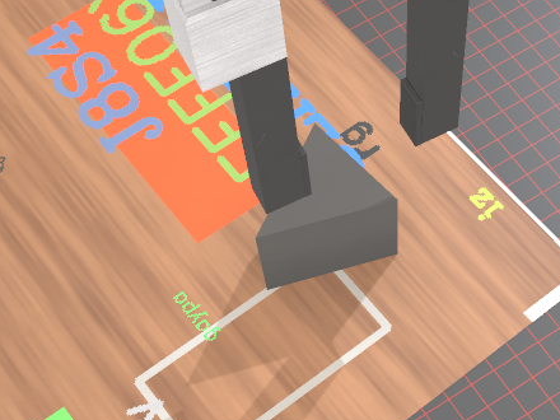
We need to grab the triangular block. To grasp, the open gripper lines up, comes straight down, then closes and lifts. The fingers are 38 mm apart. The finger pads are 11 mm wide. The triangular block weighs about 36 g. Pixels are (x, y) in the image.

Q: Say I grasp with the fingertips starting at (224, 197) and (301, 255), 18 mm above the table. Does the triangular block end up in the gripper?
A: No
